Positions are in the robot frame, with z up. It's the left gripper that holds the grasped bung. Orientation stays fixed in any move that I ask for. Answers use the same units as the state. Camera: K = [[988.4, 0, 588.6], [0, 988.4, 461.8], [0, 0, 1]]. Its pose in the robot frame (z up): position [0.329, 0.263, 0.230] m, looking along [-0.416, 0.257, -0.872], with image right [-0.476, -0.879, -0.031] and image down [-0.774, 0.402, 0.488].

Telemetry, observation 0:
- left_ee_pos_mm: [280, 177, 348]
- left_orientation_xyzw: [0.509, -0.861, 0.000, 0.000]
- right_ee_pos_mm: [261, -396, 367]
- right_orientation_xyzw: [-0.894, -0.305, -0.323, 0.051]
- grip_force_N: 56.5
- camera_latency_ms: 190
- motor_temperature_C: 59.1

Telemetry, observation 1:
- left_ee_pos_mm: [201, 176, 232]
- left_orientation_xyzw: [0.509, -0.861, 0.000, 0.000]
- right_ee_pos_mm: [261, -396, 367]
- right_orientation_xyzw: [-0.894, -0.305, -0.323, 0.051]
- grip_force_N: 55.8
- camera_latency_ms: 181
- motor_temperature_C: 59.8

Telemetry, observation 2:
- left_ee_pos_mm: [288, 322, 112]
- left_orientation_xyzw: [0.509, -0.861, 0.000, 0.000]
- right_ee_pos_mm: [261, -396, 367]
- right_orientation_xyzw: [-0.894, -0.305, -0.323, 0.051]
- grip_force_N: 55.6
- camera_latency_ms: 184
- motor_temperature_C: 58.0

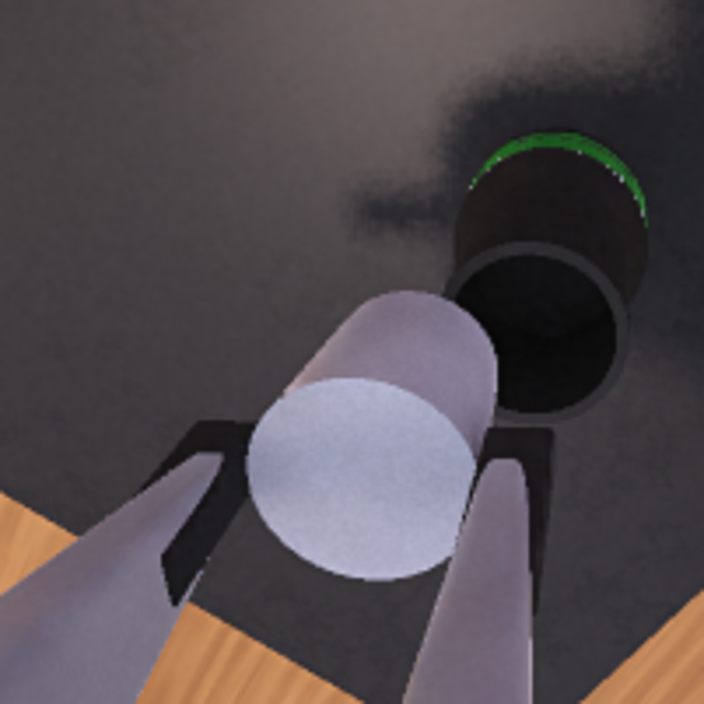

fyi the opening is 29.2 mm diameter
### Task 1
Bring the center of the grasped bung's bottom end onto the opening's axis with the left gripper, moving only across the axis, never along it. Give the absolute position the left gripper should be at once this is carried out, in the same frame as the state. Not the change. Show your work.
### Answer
Now at [288, 322, 112]
Move by [-7, -17, 0]
x: 288 - 7 = 281
y: 322 - 17 = 305
z: 112 + 0 = 112
Final answer: [281, 305, 112]
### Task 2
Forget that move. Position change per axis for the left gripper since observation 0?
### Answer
[8, 145, -236]
